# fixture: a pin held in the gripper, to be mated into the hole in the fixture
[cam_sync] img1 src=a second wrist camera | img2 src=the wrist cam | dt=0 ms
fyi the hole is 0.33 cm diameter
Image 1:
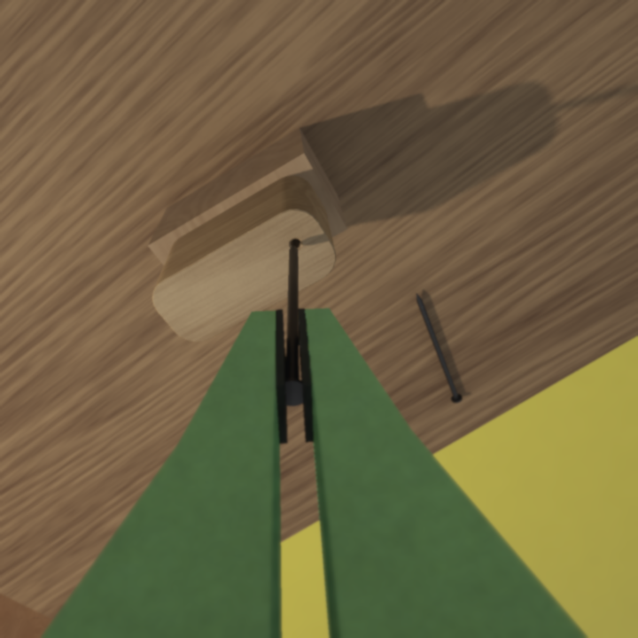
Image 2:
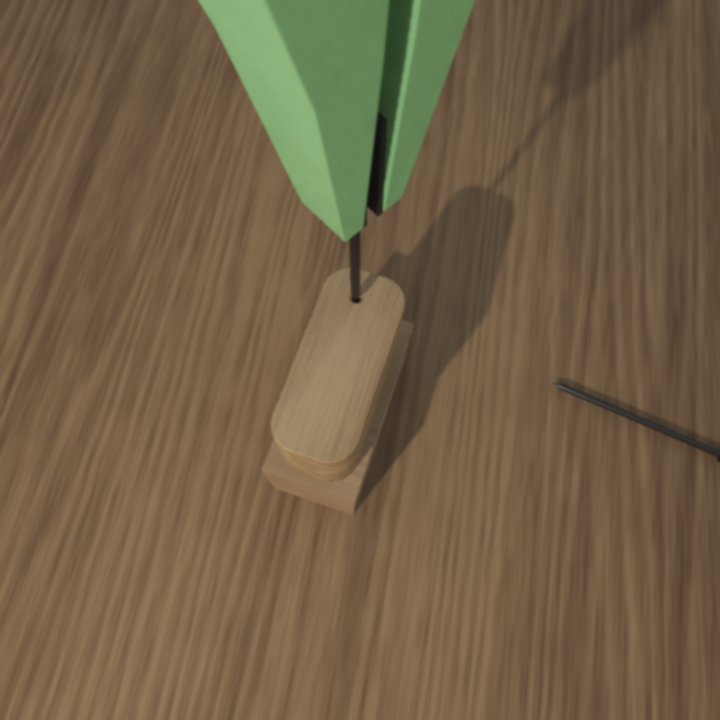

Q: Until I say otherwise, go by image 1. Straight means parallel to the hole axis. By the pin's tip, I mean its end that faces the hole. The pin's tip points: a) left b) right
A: b

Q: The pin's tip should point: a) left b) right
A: a

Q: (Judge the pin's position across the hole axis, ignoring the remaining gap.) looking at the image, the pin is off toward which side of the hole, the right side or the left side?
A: the left side

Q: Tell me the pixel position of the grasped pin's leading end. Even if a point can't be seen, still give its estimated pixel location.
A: (293, 245)

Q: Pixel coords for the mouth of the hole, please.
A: (295, 244)

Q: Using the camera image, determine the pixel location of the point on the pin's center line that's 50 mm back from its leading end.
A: (292, 331)

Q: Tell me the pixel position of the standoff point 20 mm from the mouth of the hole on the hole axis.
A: (298, 272)

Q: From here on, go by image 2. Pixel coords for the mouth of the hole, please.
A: (356, 297)

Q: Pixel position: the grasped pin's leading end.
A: (355, 299)

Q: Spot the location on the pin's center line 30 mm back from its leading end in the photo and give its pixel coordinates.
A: (354, 251)

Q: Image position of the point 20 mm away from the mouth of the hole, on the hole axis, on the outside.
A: (357, 265)

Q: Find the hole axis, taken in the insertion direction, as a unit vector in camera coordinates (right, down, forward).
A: [-0.02, 0.34, 0.94]

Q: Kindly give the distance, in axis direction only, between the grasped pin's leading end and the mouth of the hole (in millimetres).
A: 0.2 mm

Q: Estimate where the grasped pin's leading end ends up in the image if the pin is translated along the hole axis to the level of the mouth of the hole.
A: (355, 299)

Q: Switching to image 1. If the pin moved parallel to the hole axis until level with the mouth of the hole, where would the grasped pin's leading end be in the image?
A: (293, 245)

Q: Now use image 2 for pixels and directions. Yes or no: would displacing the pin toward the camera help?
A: No

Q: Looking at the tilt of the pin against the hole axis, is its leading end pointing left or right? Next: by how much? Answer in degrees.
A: right, 1°

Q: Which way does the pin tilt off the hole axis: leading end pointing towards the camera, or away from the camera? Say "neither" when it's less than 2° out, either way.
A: neither

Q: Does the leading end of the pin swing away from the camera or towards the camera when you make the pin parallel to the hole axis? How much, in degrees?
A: towards, 1°
